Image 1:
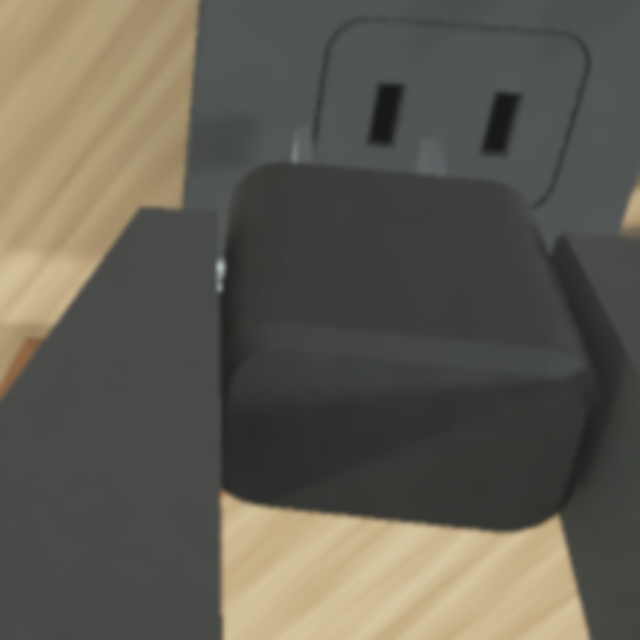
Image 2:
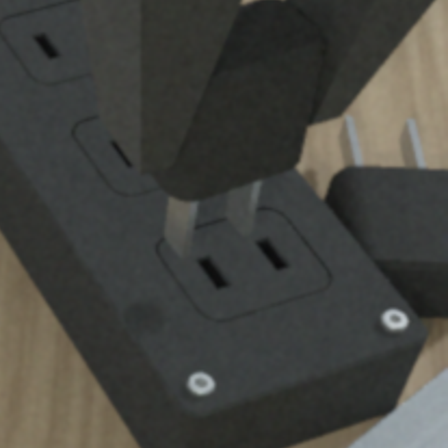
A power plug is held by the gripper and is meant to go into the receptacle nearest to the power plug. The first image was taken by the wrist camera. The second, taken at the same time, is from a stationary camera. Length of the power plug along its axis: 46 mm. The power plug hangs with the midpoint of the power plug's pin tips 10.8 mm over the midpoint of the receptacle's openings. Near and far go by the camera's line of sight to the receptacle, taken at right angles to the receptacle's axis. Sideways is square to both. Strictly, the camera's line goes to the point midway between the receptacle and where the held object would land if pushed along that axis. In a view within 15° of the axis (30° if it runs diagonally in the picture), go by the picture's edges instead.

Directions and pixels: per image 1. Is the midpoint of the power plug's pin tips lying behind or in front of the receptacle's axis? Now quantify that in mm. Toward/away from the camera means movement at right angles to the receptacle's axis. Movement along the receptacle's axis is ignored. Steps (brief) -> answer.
Image 1: tip at (362,159), receptacle at (443,120)
Image 2: tip at (207,237), receptacle at (243,263)
Let g be the gap along the axis, d the offset away from image 1's camera, and s the offset to the right in image 1
s ≈ -9.1 mm
In image 1 it looks 1.2 mm out along the axis: 0.49 g + 0.87 d + 0.06 s = 1.2
In image 2 it looks 2.7 mm out along the axis: 0.69 g - 0.3 d + 0.66 s = 2.7
Solving: g = 10.8 mm, d = -4.1 mm
Answer: 4.1 mm in front

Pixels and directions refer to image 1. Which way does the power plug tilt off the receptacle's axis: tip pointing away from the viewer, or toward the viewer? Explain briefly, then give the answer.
Tip at (362,159)
30 mm back along its center line: (381,316)
If it were straight, that would be at (392,340)
The difference has a component of 24.7 px toward the viewer
At about 9.73 px/mm, that's 24.7 / 9.73 = 2.5 mm
Its back end leans asin(2.5 / 30) = 5° that way, so its tip points away from the viewer
Answer: away

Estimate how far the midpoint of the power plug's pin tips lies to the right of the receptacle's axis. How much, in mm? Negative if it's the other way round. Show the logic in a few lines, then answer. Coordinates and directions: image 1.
Tip at (362,159), receptacle at (443,120)
Gap along the axis ≈ 10.8 mm
Pushed straight in, it lands at (354,110)
Its miss has a component of 84.9 px to the left
Scale that way ≈ 9.32 px/mm
Offset = 84.9 / 9.32 = 9.1 mm
Answer: -9.1
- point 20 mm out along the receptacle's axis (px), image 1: (472,217)
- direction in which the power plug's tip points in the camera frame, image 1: [0.10, -0.51, 0.85]
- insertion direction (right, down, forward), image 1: [0.06, -0.58, 0.81]
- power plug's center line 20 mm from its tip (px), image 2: (220,155)
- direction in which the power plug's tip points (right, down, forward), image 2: [0.07, 0.69, 0.72]
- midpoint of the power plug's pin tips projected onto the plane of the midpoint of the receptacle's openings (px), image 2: (195,276)

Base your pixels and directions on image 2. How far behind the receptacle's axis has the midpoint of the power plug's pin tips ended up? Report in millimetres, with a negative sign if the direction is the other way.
-6.5
